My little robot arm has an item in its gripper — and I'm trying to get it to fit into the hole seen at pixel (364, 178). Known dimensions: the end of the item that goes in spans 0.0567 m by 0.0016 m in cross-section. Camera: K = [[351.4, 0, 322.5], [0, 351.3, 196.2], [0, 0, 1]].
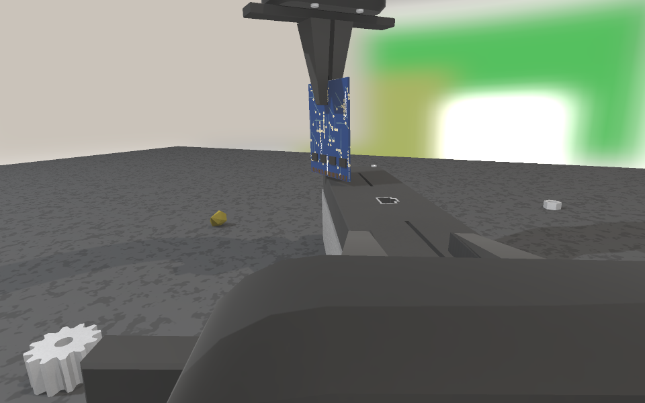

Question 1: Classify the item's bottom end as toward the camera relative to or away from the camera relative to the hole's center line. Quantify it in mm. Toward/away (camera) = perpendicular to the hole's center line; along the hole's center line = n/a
Hard to tell from this view: somewhere between 18.0 mm toward and 1.0 mm toward. I'd look again from closer, or from another side.

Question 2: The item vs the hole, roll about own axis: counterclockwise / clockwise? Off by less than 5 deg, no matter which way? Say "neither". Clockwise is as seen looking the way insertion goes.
Counterclockwise
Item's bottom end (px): (329,176)
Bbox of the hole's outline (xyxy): [357, 172, 373, 186]
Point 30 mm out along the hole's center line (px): (364,139)
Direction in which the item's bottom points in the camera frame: [0.03, 0.97, 0.24]
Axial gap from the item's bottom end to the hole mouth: 3.0 mm
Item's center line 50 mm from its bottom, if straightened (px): (327,108)
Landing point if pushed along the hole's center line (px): (329,180)
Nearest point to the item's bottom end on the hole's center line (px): (364,174)
